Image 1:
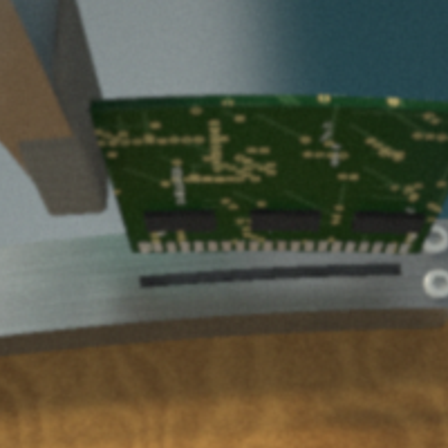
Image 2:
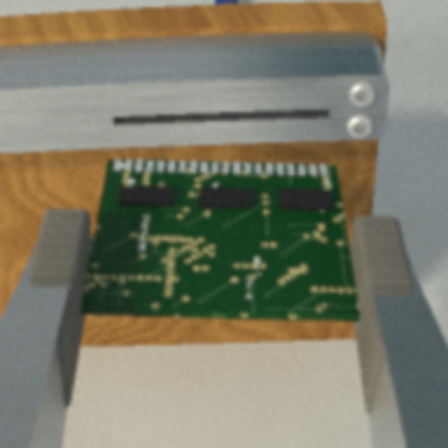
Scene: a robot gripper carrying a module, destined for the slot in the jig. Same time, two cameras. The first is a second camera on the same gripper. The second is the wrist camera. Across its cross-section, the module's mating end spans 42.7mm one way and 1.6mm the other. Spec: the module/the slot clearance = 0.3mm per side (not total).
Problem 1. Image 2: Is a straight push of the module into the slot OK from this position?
No. Tilt the module's back end 6 deg away from the viewer, pivoting on its leading end. Roll it 3 deg anticlockwise, as seen from its back end. Then push it straight in.
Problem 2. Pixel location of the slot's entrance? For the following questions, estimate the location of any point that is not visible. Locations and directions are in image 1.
(271, 273)
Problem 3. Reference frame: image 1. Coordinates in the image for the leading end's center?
(276, 246)
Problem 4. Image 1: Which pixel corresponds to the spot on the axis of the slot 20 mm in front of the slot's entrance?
(278, 236)
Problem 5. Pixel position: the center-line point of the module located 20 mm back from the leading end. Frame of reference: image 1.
(281, 187)
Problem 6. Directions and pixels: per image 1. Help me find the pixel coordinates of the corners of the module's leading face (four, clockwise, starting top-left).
(134, 244), (417, 245), (417, 255), (133, 254)
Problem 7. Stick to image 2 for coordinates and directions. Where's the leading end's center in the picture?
(222, 164)
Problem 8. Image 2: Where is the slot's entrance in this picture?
(221, 116)
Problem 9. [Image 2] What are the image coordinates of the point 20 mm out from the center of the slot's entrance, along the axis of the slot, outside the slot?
(222, 181)
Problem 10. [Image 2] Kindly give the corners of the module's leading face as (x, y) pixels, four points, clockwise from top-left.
(109, 158), (335, 164), (334, 171), (109, 165)
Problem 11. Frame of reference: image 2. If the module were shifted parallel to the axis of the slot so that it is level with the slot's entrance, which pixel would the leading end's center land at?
(221, 117)
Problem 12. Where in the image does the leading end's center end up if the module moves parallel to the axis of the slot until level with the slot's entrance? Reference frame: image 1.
(271, 274)
